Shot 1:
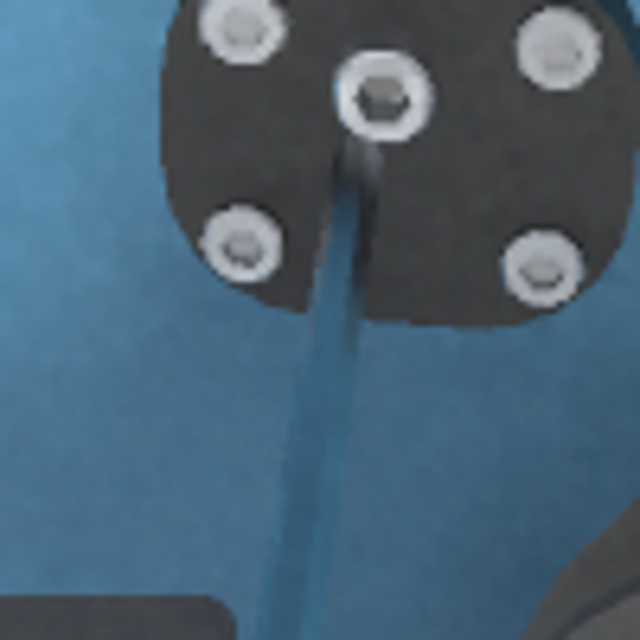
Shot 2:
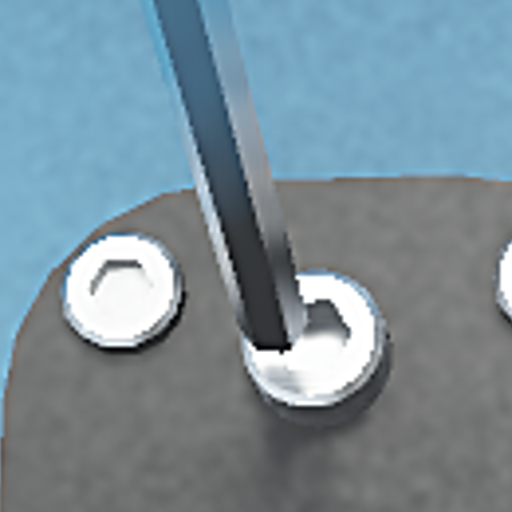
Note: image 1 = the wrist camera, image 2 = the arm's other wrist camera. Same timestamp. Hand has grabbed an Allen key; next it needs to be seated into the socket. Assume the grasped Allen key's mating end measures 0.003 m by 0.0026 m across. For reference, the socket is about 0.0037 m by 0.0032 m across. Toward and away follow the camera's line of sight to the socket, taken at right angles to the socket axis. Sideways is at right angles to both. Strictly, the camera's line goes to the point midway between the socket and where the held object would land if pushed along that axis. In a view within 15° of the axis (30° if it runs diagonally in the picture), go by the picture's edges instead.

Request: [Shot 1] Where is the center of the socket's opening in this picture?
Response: (382, 100)
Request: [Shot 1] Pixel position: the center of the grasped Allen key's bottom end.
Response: (358, 155)
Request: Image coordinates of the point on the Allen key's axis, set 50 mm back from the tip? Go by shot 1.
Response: (296, 577)
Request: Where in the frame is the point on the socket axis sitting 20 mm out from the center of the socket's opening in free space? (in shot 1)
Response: (351, 251)
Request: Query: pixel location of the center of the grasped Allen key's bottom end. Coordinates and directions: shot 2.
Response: (274, 324)
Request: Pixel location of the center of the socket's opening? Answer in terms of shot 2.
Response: (311, 335)
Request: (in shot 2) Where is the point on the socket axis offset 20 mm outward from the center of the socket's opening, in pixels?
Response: (249, 188)
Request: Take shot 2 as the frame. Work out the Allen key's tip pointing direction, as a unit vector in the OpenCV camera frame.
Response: [-0.01, 0.38, 0.92]
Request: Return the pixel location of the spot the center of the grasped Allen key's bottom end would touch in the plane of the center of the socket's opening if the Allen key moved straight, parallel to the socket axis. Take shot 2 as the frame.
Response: (290, 360)
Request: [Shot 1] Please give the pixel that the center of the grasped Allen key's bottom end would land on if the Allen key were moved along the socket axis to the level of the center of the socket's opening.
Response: (366, 117)
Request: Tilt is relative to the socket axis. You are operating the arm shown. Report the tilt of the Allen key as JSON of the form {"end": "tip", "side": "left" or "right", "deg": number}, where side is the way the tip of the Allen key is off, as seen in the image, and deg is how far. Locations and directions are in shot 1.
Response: {"end": "tip", "side": "left", "deg": 2}
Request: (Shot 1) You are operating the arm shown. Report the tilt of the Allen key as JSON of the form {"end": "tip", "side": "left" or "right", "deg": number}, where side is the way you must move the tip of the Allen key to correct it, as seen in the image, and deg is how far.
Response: {"end": "tip", "side": "right", "deg": 2}
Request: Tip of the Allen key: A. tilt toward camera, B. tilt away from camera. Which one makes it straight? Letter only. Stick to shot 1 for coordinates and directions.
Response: A
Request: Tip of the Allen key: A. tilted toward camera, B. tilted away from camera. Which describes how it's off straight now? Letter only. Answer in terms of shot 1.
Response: B
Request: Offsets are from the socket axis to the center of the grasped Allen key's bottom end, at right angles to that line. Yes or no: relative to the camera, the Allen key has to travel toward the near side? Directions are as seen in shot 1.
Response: Yes
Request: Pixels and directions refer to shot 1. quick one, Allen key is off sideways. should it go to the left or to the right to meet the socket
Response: to the right
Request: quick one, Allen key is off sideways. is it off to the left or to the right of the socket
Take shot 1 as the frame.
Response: to the left
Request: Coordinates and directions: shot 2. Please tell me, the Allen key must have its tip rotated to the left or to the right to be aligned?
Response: To the right.
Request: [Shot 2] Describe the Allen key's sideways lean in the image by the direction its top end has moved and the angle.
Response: Right, 3°
